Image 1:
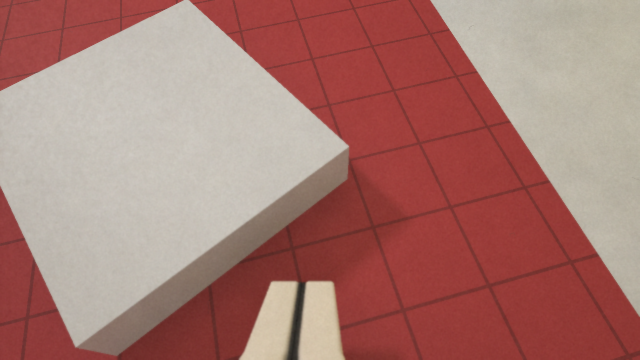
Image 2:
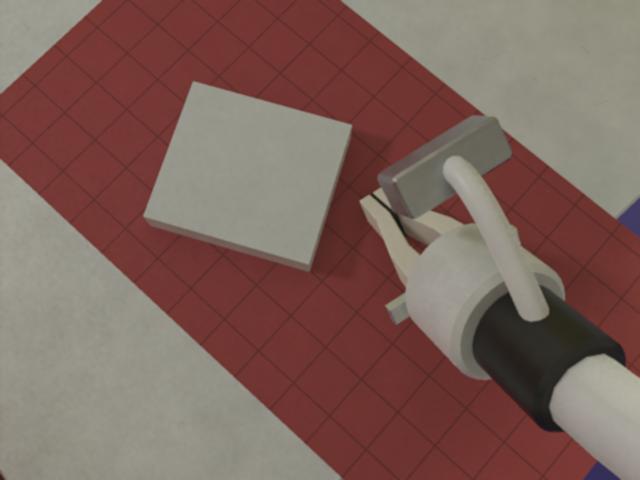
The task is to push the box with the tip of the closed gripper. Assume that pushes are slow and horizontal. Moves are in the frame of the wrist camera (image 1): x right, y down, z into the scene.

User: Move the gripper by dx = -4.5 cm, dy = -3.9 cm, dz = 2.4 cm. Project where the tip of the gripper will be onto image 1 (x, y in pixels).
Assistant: (186, 184)

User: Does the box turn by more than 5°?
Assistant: No

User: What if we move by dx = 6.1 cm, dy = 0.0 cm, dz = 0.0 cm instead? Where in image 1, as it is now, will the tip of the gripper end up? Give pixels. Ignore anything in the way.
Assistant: (495, 308)

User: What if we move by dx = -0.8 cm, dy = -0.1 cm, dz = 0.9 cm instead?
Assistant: (281, 297)
